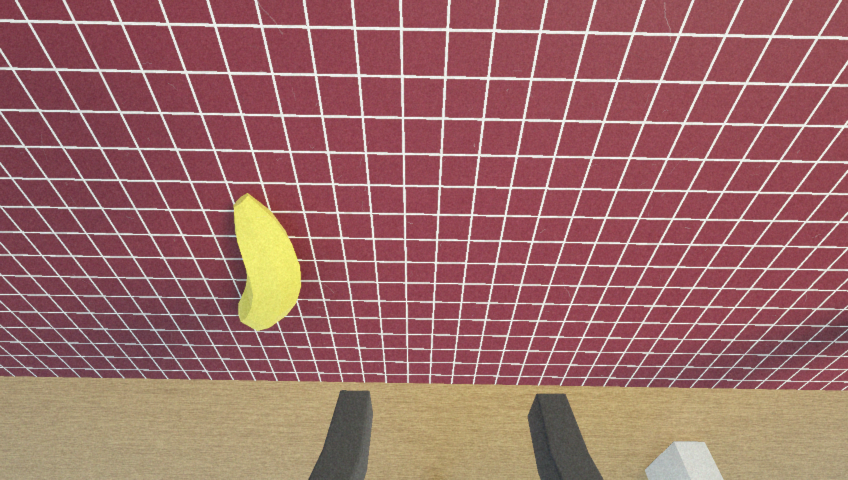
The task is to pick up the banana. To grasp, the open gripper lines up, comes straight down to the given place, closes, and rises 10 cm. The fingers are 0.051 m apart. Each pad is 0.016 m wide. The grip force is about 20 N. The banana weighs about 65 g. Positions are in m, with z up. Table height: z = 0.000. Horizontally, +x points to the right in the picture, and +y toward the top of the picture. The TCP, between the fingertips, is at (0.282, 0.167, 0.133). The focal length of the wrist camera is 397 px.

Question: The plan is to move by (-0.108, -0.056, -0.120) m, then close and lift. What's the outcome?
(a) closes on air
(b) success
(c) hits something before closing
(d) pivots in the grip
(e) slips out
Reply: b

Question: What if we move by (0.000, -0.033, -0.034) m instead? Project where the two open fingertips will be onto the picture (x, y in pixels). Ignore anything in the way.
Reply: (387, 365) and (503, 367)

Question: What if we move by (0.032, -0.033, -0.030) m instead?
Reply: (459, 374) and (578, 376)

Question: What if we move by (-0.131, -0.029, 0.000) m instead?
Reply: (23, 438) and (161, 440)
